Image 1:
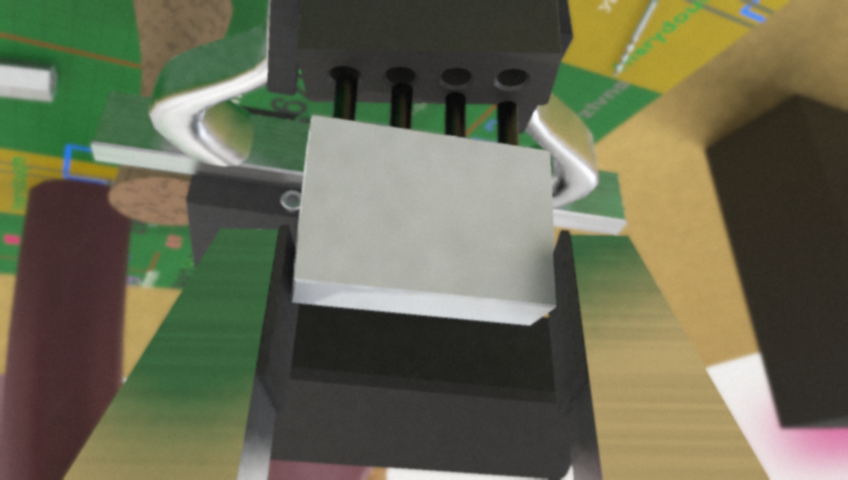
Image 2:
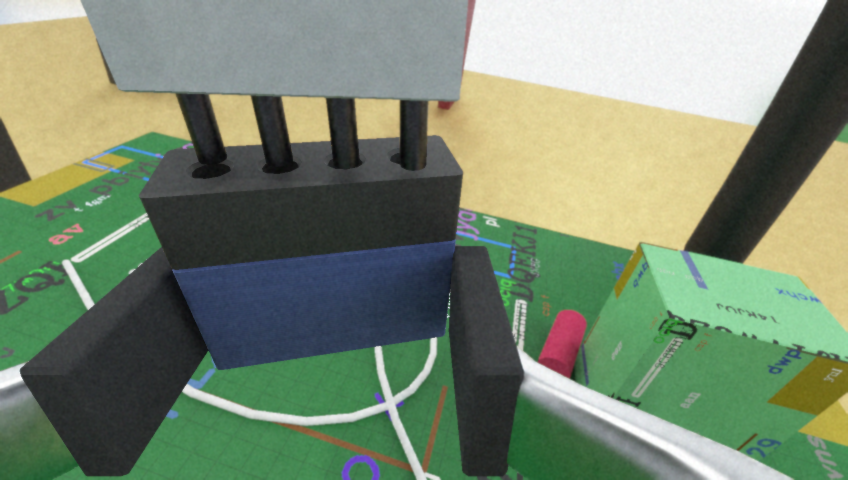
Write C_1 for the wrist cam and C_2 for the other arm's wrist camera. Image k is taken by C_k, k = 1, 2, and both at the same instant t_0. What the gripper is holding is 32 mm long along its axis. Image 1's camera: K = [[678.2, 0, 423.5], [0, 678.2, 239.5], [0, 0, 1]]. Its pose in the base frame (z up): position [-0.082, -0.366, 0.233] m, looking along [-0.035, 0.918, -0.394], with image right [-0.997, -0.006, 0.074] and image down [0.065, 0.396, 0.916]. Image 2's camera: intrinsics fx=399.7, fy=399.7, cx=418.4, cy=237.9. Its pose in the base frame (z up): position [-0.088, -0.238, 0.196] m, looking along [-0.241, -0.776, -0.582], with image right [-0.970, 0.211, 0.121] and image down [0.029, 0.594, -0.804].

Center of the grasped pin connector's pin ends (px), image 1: [429, 94]
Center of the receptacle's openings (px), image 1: [428, 78]
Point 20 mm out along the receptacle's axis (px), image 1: [426, 204]
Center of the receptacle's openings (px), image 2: [312, 161]
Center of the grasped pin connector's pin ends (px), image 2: [313, 161]
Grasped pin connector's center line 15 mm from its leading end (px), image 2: [291, 21]
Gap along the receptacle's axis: 1.1 mm
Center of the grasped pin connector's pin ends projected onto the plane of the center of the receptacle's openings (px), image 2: [314, 169]
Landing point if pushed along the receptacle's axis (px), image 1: [429, 87]

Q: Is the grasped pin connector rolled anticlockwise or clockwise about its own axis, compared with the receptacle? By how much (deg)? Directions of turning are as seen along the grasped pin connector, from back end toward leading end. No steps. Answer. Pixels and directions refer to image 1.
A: Clockwise, 13°

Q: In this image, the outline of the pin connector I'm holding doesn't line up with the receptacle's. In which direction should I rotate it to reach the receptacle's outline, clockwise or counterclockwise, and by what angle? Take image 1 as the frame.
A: Counterclockwise, 13°.

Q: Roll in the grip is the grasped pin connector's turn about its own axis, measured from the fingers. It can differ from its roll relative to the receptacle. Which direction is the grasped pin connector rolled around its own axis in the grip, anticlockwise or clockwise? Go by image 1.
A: Clockwise

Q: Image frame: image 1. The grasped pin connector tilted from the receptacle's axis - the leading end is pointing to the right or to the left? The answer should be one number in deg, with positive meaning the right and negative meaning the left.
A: 1

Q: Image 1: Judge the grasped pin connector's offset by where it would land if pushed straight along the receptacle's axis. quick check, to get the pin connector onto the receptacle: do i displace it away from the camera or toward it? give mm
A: toward the camera, 2.2 mm

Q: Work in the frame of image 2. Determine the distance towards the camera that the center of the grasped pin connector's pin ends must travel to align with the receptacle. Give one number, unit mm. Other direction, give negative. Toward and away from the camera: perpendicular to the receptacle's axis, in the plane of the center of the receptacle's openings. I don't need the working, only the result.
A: -2.2

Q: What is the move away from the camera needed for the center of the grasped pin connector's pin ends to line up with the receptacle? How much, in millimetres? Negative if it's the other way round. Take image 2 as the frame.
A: 2.2
